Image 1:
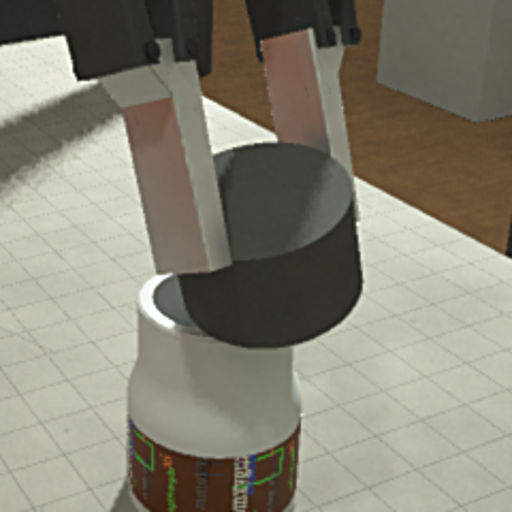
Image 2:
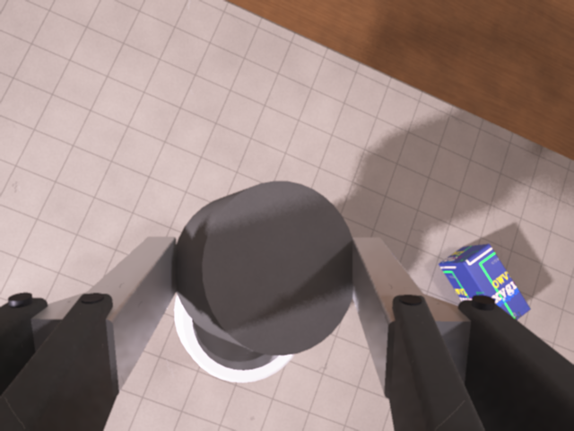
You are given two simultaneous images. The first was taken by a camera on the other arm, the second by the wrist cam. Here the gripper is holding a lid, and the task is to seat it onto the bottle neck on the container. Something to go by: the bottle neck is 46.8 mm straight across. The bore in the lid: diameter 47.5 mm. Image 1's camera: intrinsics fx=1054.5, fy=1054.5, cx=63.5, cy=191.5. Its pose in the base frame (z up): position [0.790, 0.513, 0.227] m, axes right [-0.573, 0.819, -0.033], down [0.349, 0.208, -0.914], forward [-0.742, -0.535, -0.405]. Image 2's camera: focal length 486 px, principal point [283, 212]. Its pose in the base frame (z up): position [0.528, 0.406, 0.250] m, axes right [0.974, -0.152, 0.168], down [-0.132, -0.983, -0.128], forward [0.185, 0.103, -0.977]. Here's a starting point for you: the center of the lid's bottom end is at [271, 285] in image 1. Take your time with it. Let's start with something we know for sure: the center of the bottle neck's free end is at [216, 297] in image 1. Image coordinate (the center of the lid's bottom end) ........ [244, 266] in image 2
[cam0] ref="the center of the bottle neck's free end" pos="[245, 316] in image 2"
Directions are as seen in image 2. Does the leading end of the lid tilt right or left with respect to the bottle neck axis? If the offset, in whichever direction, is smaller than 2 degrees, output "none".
Left
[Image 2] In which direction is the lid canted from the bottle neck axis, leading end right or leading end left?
Left
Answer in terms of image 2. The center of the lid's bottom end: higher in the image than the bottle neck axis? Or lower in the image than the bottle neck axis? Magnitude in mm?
17.9 mm higher
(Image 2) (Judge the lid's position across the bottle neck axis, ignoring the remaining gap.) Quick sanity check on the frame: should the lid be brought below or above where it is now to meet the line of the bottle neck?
Below
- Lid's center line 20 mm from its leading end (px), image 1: [261, 231]
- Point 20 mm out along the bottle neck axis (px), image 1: [218, 237]
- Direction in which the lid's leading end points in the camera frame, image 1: [0.25, 0.79, 0.57]
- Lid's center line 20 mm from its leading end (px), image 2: [268, 266]
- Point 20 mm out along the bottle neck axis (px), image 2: [250, 321]
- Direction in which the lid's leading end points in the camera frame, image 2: [-0.45, 0.10, 0.89]
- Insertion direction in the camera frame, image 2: [-0.17, 0.13, 0.98]
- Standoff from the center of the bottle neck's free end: 10.1 mm
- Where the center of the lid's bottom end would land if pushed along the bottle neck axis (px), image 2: [241, 266]
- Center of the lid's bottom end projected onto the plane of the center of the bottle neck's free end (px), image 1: [269, 315]
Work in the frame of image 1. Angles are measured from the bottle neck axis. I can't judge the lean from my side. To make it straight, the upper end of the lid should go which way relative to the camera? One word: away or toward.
away
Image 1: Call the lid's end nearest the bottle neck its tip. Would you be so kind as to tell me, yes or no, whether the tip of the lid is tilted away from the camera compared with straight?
Yes
